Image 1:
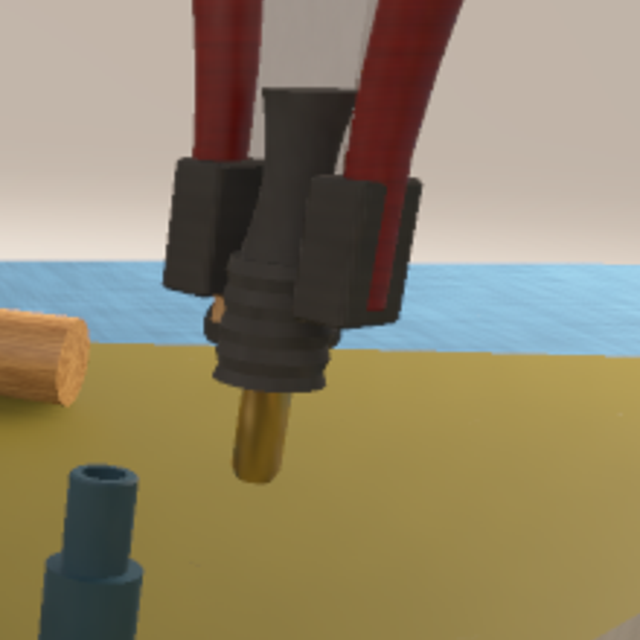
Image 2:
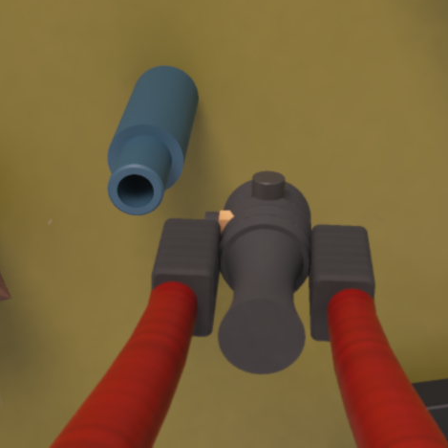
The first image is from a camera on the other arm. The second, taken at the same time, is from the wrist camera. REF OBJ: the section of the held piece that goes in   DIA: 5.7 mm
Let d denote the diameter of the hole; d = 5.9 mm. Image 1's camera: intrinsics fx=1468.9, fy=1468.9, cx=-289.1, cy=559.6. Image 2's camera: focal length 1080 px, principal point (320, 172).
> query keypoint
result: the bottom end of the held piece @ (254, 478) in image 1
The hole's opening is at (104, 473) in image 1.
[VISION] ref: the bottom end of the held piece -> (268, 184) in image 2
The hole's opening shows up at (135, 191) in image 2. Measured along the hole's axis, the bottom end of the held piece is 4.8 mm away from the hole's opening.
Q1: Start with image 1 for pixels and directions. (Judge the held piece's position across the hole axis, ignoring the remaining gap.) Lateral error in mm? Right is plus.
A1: 18 mm
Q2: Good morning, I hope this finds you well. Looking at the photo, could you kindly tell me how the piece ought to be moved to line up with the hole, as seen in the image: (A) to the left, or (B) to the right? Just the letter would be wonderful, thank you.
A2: A
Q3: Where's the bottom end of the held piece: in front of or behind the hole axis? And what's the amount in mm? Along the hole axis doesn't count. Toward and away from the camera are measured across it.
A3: In front, 12 mm
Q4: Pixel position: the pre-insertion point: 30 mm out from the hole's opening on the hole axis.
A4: (128, 246)
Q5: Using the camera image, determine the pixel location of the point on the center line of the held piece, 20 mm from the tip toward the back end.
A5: (277, 315)
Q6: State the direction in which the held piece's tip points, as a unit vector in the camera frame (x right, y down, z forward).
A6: [-0.01, 0.93, 0.36]
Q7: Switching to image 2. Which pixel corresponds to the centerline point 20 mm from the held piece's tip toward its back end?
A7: (265, 241)
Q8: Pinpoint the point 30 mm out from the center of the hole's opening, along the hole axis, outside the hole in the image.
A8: (106, 280)
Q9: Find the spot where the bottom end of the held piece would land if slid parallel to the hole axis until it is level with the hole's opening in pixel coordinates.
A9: (268, 172)
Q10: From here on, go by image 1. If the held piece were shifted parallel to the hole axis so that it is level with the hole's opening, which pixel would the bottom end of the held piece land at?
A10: (248, 515)
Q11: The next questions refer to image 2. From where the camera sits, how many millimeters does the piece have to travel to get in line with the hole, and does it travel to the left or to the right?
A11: 20 mm, to the left
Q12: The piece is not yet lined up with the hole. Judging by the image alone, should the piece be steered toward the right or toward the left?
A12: Toward the left
